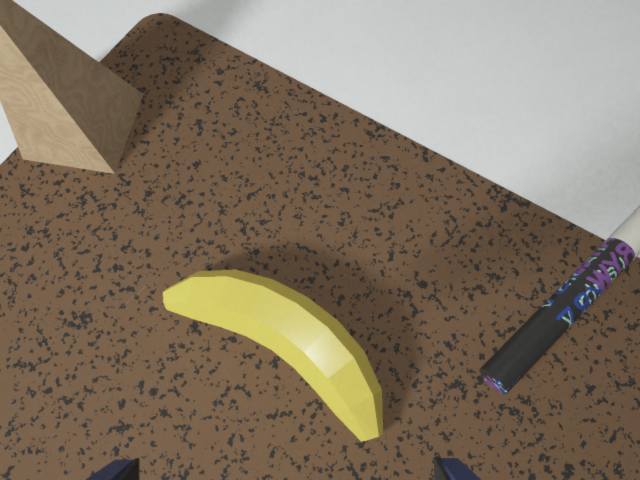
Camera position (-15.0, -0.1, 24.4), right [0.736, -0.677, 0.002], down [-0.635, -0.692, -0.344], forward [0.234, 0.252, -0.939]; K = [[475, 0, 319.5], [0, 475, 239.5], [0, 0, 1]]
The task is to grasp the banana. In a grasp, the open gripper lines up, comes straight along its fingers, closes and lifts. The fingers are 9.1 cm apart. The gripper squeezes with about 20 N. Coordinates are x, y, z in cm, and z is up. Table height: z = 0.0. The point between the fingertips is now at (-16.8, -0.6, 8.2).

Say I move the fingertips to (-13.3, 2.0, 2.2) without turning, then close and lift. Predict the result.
It slips out of the fingers as they lift.

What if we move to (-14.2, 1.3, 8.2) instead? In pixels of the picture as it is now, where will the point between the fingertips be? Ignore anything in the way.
(306, 364)

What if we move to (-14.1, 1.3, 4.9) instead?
(309, 369)

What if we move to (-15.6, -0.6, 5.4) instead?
(316, 435)

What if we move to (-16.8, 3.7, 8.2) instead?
(201, 362)

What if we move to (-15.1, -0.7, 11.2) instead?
(329, 436)

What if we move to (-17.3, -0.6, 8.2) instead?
(274, 479)
